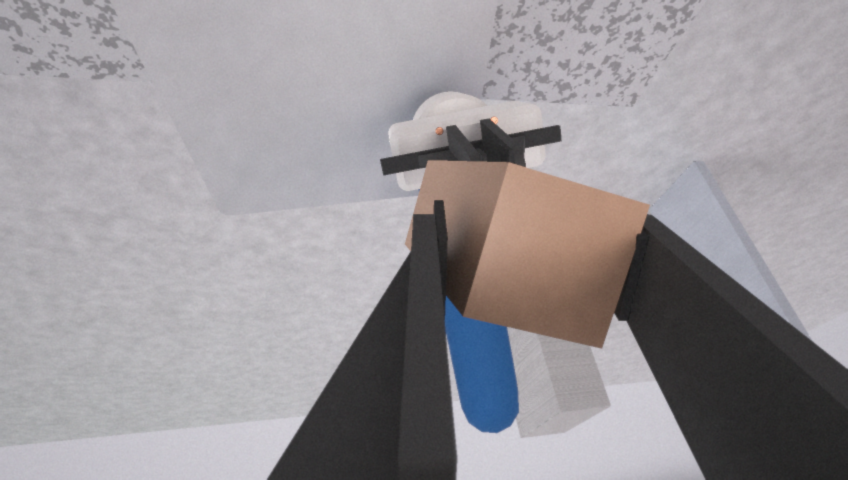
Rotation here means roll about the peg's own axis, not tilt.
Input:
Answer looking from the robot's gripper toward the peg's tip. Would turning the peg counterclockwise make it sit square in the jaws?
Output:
Yes
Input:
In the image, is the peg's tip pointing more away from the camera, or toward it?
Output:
Away
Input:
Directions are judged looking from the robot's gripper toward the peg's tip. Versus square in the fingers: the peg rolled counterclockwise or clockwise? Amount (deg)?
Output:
16° clockwise
